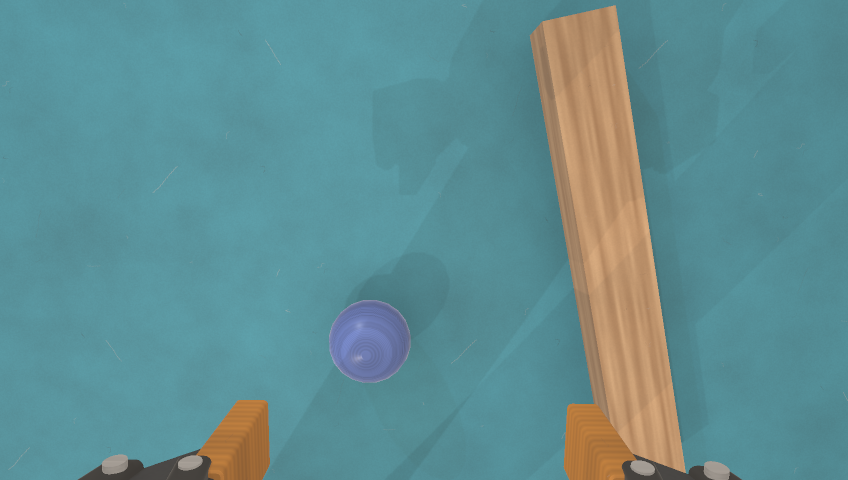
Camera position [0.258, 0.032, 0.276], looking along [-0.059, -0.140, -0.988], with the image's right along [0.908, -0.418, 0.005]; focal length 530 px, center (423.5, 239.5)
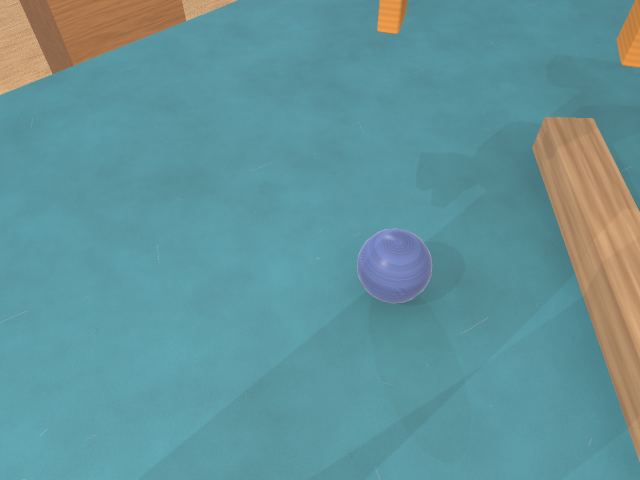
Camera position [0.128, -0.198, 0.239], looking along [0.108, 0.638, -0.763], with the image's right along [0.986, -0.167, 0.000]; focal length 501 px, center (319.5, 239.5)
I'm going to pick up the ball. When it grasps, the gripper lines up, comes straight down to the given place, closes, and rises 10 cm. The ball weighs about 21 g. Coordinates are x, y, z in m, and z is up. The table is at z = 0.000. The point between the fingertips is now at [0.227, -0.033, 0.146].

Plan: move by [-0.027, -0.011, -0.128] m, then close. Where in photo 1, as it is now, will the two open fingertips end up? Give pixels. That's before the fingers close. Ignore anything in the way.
[303, 344] and [456, 346]

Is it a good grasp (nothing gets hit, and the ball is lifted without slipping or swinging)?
Yes.

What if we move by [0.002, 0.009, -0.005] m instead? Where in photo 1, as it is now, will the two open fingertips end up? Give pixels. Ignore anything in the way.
[265, 393] and [552, 396]
